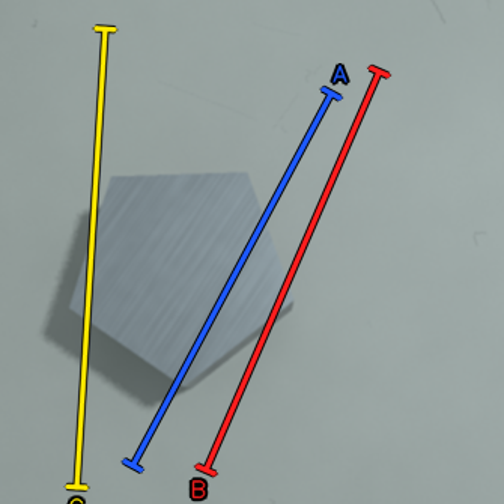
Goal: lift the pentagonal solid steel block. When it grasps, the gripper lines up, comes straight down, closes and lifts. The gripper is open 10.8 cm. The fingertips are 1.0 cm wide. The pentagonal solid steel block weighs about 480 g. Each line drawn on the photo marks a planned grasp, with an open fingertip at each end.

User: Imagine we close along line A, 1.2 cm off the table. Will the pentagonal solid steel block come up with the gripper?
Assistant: Yes
